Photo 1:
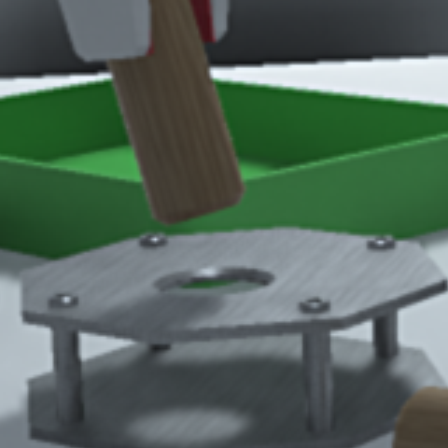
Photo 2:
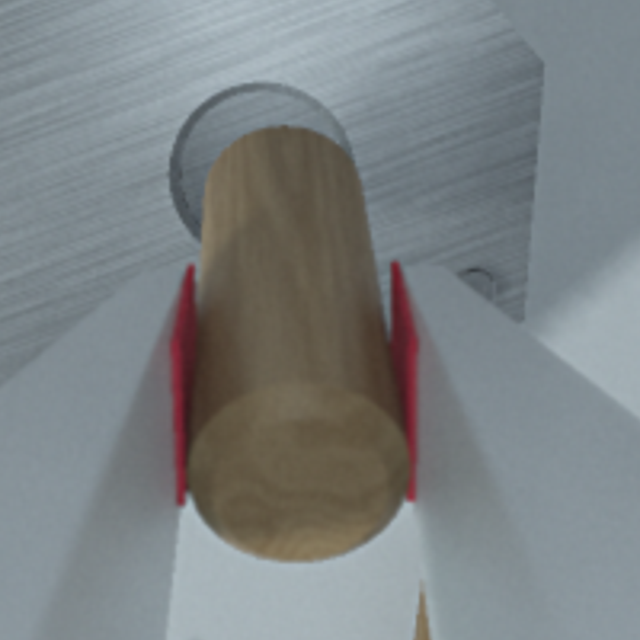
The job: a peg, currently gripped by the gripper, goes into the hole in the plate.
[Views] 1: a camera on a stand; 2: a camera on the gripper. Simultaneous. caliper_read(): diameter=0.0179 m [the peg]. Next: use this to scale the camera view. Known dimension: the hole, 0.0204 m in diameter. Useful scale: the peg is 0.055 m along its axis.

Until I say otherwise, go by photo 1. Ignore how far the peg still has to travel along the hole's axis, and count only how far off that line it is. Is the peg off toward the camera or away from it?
toward
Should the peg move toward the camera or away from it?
away
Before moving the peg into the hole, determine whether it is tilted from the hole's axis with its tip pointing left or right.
right
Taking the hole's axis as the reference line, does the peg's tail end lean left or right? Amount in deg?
13 degrees left
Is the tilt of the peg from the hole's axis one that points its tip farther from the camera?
no
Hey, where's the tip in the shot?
(202, 214)
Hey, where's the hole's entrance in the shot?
(214, 281)
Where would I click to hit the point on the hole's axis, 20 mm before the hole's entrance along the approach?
(208, 175)
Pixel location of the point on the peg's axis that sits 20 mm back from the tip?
(171, 111)
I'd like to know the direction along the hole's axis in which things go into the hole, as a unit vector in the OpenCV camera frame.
[0.05, 0.99, 0.13]
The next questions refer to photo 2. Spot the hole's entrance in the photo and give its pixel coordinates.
(262, 175)
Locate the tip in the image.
(283, 191)
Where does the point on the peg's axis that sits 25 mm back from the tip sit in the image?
(289, 301)
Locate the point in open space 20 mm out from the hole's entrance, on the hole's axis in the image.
(260, 202)
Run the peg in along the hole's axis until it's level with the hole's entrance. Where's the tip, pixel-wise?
(282, 174)
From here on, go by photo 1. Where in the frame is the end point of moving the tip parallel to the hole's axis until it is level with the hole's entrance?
(206, 284)
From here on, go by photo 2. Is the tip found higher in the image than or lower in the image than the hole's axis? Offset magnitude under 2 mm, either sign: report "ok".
ok
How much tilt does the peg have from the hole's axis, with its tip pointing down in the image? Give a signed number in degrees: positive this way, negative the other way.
-16
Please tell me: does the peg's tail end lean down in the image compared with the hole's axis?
yes
